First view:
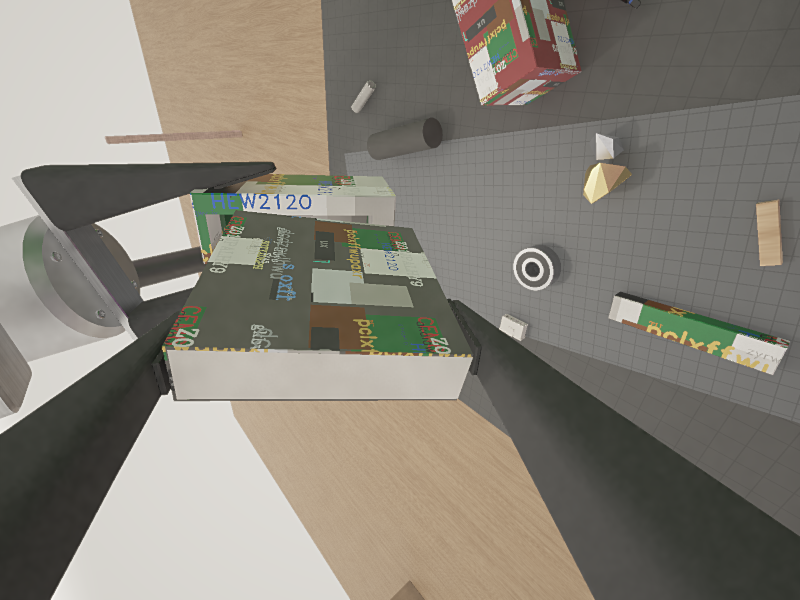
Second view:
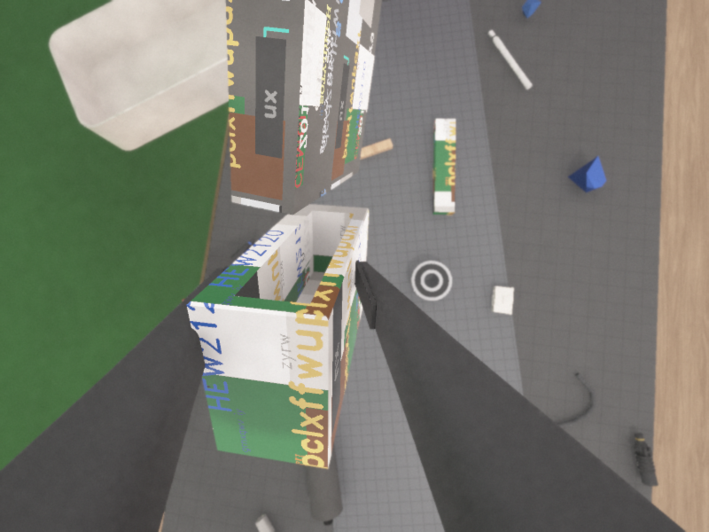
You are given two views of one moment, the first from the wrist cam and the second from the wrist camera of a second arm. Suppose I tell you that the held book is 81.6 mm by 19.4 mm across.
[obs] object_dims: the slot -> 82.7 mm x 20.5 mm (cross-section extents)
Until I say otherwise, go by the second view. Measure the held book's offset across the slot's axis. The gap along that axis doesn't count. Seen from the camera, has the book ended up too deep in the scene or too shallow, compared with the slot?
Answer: Too deep

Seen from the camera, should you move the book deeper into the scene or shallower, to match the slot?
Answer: Shallower

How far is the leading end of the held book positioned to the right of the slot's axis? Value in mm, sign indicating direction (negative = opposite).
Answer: +1

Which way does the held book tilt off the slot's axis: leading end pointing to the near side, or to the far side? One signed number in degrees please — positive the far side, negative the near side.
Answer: +1

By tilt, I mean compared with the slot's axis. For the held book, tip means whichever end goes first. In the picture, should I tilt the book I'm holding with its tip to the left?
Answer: No

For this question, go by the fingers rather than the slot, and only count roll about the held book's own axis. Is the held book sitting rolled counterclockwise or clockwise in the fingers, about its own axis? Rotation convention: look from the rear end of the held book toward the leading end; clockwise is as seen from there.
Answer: Clockwise

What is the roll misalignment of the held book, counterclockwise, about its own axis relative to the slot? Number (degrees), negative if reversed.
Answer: -6

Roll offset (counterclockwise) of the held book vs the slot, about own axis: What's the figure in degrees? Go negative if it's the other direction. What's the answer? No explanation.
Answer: -6

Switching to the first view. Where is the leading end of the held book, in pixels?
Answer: (327, 238)

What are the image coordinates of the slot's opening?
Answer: (293, 234)

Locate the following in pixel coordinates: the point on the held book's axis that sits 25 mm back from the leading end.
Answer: (327, 262)

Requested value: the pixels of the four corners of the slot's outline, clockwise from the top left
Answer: (205, 214), (372, 215), (372, 252), (212, 253)

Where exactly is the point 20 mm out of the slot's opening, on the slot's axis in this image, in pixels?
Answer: (290, 247)

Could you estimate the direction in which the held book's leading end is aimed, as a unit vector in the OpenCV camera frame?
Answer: [-0.15, -0.55, 0.82]

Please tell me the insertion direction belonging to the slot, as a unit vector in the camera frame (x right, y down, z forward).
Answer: [-0.16, -0.47, 0.87]

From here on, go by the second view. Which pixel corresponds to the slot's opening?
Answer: (311, 242)

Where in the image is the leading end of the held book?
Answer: (311, 183)

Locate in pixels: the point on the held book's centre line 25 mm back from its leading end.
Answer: (316, 114)

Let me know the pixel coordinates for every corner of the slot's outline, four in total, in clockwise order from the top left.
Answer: (312, 210), (354, 213), (310, 303), (234, 295)

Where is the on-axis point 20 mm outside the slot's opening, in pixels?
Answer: (310, 188)

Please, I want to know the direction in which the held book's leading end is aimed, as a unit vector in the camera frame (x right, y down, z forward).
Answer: [-0.13, 0.89, 0.44]

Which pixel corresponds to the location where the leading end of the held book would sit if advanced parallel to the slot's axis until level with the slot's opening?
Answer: (312, 227)

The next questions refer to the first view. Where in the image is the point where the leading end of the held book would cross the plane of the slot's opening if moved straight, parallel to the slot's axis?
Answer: (326, 227)

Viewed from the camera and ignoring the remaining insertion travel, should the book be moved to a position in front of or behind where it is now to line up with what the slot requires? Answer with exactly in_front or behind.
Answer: behind

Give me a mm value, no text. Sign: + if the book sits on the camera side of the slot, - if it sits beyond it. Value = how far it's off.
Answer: 7

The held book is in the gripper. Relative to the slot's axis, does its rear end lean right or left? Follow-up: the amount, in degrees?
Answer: Right, 1°

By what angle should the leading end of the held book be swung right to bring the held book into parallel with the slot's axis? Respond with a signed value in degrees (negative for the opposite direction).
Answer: +1
